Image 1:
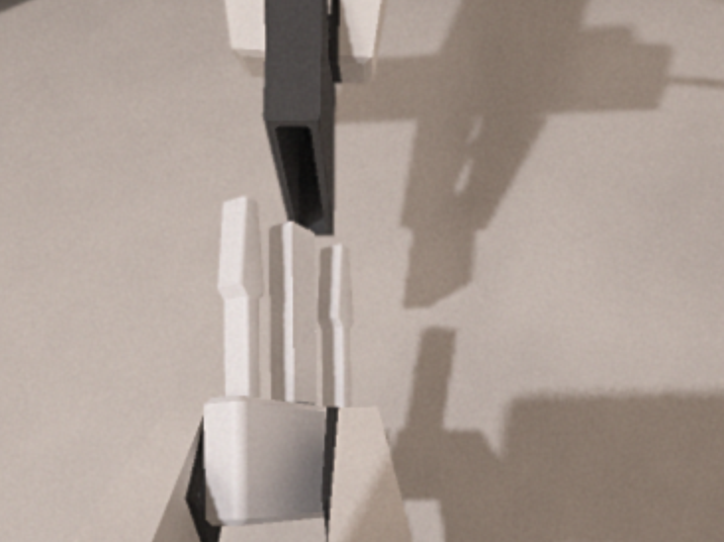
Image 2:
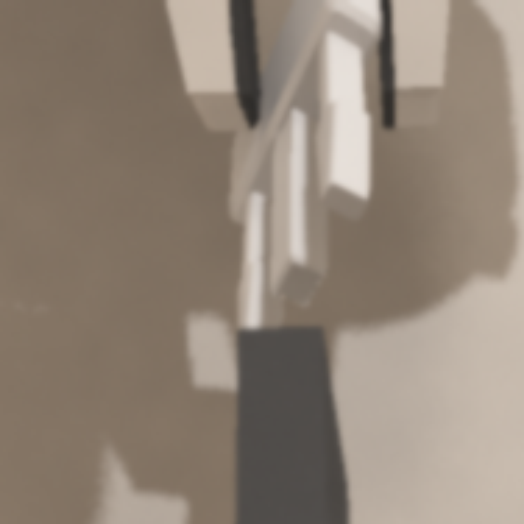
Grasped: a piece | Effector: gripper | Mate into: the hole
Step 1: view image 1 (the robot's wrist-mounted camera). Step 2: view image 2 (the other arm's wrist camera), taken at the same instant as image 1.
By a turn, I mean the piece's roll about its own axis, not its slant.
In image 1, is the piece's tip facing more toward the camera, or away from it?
Away

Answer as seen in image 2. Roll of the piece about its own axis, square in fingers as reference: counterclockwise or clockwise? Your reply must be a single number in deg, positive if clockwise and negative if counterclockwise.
31

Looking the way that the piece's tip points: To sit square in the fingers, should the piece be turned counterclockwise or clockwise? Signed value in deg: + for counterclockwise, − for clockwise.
-31
